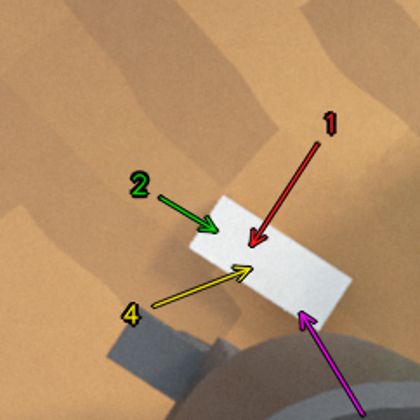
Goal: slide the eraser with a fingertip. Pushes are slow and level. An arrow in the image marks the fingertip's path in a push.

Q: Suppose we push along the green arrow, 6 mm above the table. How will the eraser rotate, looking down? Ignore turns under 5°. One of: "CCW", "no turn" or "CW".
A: no turn
